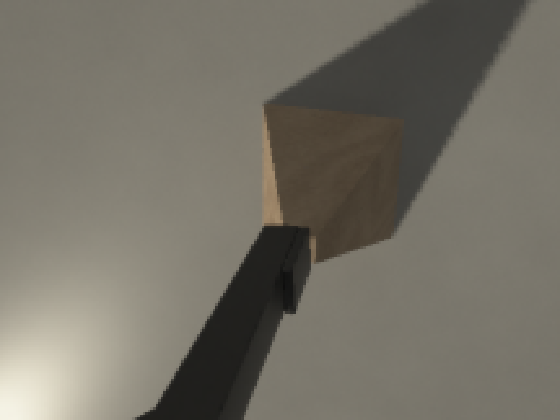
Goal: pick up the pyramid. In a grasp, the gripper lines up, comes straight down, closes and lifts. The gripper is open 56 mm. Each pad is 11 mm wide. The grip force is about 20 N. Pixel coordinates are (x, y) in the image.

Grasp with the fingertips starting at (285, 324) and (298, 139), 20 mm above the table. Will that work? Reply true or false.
true
